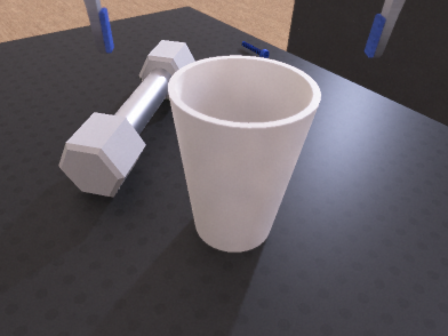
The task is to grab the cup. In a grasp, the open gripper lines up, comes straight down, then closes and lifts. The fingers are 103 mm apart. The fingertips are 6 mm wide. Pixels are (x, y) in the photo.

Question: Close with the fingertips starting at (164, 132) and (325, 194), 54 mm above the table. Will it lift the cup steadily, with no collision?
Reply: Yes.
